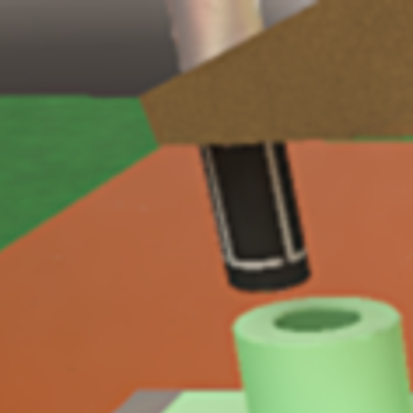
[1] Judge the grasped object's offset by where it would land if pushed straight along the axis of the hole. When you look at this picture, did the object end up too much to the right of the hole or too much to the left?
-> left
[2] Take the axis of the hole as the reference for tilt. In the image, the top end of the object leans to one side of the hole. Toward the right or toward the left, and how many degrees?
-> Toward the left, 2°
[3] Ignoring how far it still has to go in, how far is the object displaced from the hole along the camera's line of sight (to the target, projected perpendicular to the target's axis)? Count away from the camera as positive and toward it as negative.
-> -6.4 mm
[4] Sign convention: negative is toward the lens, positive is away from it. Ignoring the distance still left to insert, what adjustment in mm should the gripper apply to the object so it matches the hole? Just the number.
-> 6.4
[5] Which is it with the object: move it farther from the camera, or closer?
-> Move it farther from the camera, 6.4 mm.
